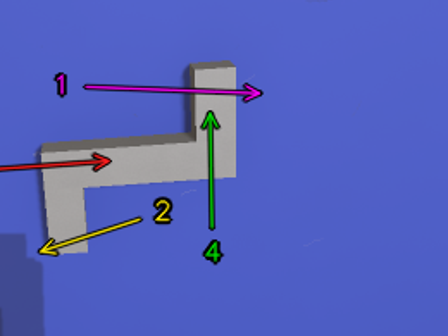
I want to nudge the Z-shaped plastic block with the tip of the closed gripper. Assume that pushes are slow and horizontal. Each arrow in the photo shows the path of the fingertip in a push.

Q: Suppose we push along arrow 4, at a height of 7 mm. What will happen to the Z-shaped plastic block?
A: It slides, and turns counterclockwise by about 40° (seen from above).
